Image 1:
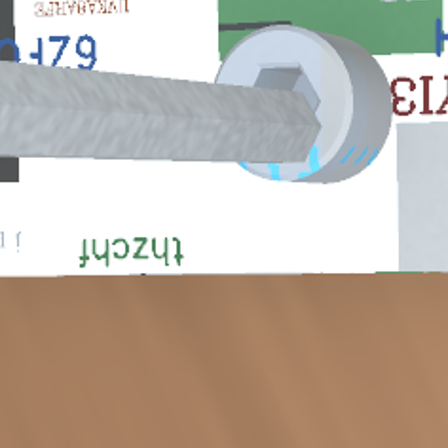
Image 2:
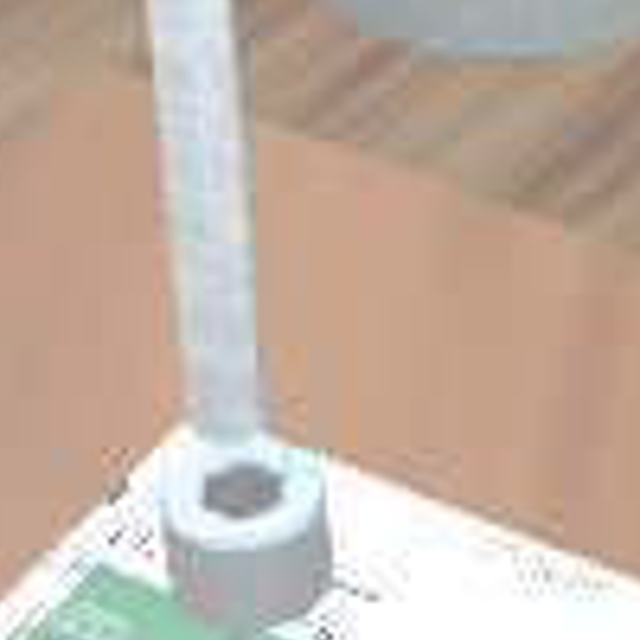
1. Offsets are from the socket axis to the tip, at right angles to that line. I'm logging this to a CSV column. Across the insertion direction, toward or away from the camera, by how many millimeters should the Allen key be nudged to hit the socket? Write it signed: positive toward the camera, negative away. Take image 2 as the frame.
3

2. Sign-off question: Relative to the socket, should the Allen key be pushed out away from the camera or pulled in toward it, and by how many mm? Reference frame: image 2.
In toward the camera, 3 mm
